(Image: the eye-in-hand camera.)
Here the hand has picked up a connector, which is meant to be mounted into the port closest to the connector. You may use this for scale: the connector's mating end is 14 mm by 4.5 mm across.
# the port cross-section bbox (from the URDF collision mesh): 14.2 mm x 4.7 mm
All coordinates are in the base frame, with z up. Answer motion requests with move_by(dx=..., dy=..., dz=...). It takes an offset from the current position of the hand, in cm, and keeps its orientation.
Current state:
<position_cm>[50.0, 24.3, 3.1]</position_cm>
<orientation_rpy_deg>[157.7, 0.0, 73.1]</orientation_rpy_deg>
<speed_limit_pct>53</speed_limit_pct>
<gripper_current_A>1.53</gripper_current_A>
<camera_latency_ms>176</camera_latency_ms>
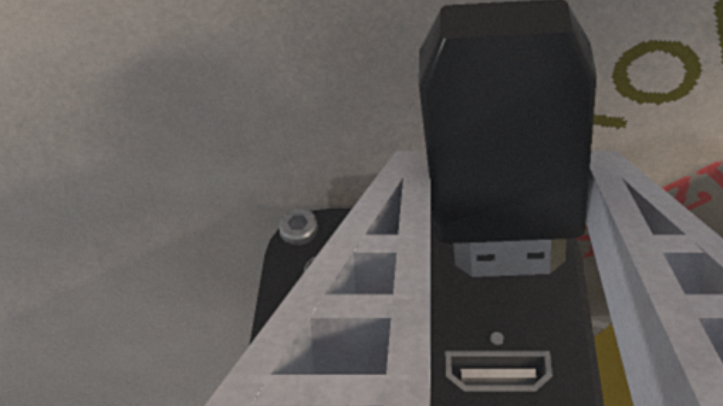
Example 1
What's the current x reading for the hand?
50.0 cm
